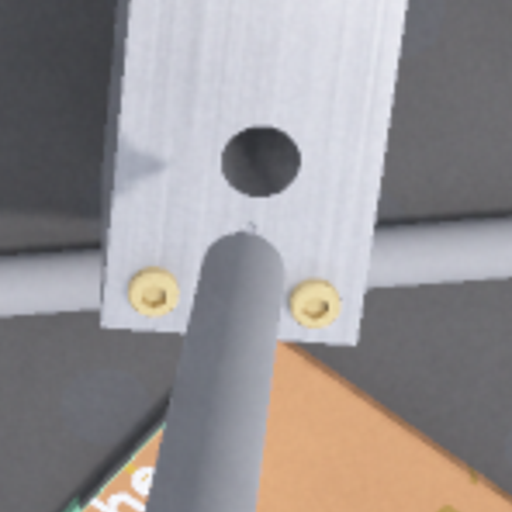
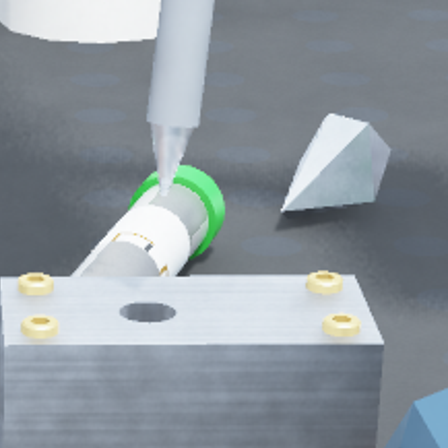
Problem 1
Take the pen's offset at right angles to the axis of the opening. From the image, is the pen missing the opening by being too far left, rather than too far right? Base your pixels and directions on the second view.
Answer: No

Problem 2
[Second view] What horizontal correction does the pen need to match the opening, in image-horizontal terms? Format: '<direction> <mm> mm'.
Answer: left 1.7 mm

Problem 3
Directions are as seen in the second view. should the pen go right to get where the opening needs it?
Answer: no

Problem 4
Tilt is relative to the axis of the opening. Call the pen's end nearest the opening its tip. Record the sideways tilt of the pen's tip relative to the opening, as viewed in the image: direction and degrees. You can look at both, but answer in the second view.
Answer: Left, 5°

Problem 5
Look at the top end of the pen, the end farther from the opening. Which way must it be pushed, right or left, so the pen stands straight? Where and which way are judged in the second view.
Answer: Left

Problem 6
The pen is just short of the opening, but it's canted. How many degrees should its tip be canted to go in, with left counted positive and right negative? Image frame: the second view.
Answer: -5°

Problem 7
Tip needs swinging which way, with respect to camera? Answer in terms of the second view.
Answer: Away from the camera.

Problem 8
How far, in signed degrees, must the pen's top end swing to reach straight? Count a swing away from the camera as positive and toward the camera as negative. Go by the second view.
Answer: -9°

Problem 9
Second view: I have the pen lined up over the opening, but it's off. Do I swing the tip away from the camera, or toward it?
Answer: Away from the camera.

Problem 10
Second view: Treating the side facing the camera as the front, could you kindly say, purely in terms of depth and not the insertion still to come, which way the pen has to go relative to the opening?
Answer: Toward the front

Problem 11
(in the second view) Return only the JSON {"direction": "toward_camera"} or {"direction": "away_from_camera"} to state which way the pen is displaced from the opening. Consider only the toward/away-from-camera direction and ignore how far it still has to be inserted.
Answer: {"direction": "away_from_camera"}
